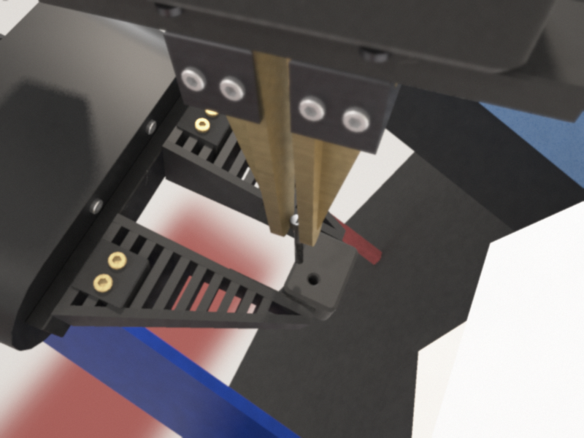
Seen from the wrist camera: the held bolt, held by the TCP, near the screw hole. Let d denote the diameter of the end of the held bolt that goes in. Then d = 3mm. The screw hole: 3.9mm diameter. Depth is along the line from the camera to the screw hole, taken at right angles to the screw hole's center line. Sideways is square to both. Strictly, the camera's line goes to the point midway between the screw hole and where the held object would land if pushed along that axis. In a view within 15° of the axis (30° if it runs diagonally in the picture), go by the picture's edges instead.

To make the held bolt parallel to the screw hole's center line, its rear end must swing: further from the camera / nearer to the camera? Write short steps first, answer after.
Tip at (299, 261)
10 mm back along its center line: (298, 239)
If it were straight, that would be at (302, 251)
The difference has a component of 10.4 px further from the camera
At about 2.9 px/mm, that's 10.4 / 2.9 = 3.6 mm
Its rear end leans asin(3.6 / 10) = 21° that way, so its tip points nearer to the camera
So: nearer
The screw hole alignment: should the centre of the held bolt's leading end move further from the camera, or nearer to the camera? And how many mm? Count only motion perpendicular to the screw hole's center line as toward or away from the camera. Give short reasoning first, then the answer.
Tip at (299, 261), screw hole at (313, 279)
Gap along the axis ≈ 9.0 mm
Pushed straight in, it lands at (296, 269)
Its miss has a component of 1.8 px further from the camera
Scale that way ≈ 2.67 px/mm
Offset = 1.8 / 2.67 = 0.7 mm
So: nearer, 0.7 mm
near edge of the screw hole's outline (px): (311, 284)
